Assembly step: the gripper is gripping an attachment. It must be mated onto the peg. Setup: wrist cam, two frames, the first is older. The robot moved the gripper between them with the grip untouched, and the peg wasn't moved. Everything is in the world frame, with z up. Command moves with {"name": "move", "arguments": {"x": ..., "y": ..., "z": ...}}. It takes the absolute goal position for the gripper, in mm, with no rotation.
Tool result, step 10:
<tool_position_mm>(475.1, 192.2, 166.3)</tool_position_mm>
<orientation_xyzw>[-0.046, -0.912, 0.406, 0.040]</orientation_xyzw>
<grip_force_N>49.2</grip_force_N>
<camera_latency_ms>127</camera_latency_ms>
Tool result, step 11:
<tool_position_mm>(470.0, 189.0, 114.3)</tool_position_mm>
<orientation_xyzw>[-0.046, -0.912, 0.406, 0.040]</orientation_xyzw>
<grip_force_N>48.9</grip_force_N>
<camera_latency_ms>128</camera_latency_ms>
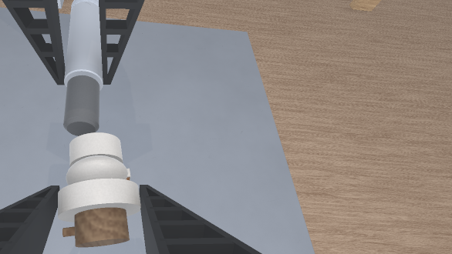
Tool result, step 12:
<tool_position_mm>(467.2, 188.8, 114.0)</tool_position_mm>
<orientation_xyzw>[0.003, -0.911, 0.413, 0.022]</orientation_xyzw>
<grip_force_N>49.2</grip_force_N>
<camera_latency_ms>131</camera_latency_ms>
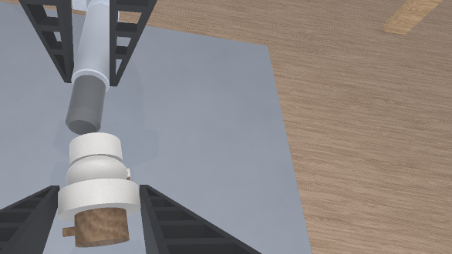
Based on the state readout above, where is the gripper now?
(467.2, 188.8, 114.0)
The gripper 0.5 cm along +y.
{"name": "move", "arguments": {"x": 467.2, "y": 193.8, "z": 114.0}}
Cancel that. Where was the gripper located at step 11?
(470.0, 189.0, 114.3)
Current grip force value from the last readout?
49.2 N
